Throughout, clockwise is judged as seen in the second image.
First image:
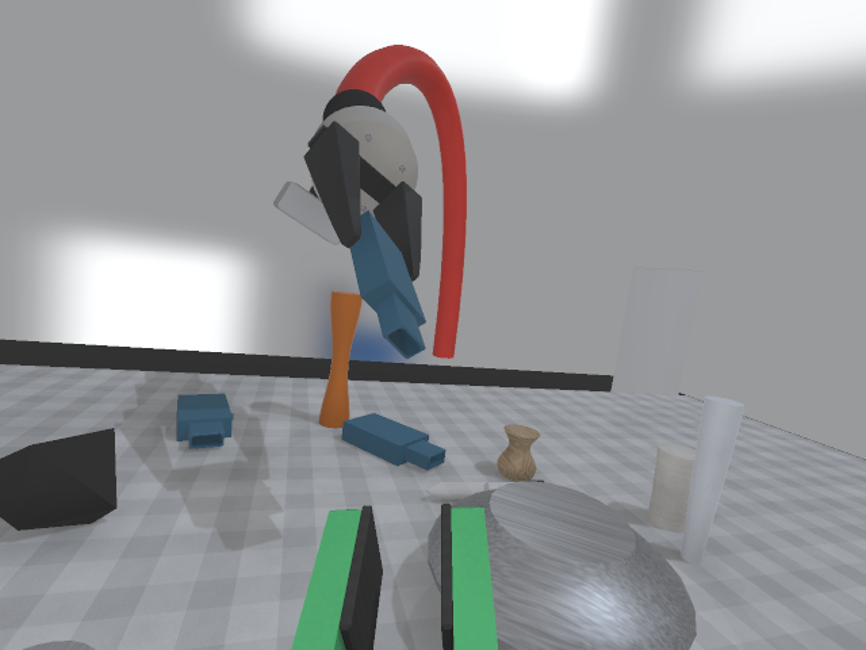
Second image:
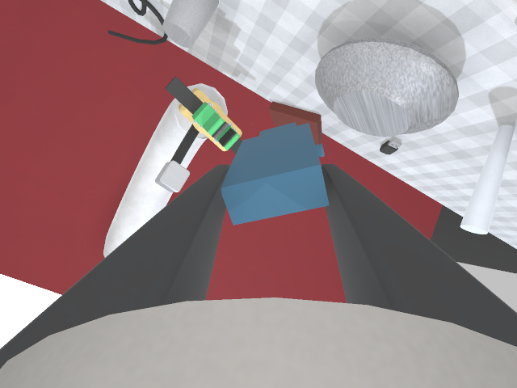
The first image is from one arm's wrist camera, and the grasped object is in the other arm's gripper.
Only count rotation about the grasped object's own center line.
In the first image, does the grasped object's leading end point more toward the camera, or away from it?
Toward
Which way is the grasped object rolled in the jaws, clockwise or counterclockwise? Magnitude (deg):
Counterclockwise, 15 deg
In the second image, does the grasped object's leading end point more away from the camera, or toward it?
Away
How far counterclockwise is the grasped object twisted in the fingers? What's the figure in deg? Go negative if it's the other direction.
15
